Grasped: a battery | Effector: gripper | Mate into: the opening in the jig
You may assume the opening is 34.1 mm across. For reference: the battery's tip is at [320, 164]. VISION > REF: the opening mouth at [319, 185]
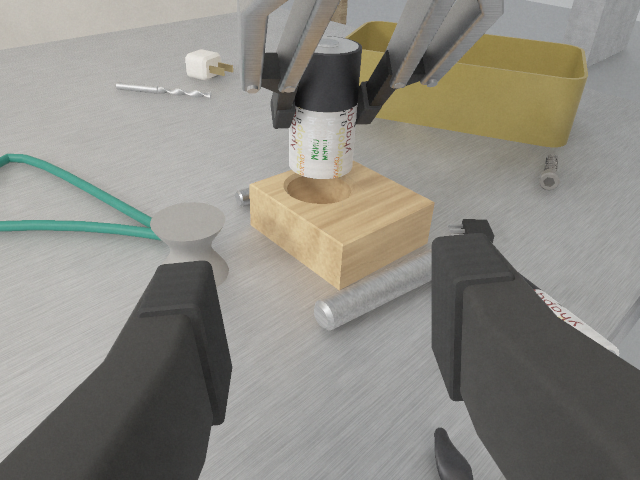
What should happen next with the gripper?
It's lined up and straight, so guide it straight in.
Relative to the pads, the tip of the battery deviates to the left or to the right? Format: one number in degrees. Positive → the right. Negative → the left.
0
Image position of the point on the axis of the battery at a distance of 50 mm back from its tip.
[325, 68]
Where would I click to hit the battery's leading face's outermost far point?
[321, 151]
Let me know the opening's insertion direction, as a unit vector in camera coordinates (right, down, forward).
[-0.04, 0.83, 0.56]
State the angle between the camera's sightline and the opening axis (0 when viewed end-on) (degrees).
62 degrees
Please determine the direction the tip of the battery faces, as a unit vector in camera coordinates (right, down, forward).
[-0.04, 0.83, 0.56]
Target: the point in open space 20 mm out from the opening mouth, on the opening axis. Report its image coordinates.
[320, 151]
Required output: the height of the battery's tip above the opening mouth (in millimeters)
12 mm
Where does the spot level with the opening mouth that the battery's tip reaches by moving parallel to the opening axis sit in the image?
[319, 185]
